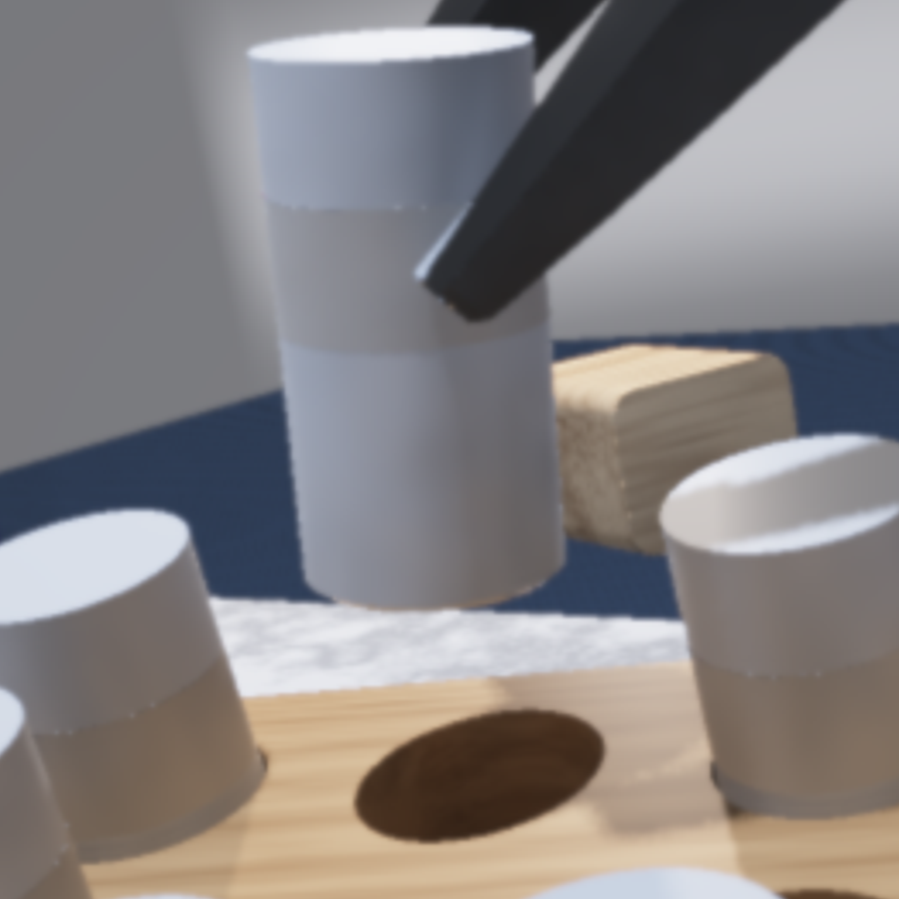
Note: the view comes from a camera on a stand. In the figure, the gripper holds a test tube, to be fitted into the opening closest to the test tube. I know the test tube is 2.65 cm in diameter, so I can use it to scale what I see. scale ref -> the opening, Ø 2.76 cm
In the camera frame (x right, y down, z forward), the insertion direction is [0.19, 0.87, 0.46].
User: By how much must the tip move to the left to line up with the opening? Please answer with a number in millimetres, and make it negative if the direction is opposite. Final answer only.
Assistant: 1
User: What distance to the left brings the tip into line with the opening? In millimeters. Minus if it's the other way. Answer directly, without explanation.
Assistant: 1
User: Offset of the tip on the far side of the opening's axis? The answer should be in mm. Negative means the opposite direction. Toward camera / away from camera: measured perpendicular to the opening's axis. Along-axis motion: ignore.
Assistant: 0
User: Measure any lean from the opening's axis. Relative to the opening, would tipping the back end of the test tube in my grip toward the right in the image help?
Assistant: No
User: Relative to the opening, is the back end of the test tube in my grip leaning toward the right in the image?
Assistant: Yes
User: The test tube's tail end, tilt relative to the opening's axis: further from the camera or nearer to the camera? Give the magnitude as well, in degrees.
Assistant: 4° further
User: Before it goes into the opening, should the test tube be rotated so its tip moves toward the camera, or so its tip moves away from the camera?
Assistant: It should be rotated so its tip moves away from the camera.
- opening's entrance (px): x=479, y=773
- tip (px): x=436, y=573
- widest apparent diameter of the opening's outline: 259 px
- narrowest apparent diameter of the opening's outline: 120 px
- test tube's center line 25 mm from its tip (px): x=415, y=331
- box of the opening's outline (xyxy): [353, 709, 604, 843]
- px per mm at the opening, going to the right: 9.4
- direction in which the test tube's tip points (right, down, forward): [0.04, 0.93, 0.37]
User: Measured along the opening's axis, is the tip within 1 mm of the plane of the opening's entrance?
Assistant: no
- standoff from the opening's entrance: 23 mm
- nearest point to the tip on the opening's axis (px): x=425, y=576
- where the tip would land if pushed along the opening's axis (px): x=489, y=770
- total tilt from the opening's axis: 10°
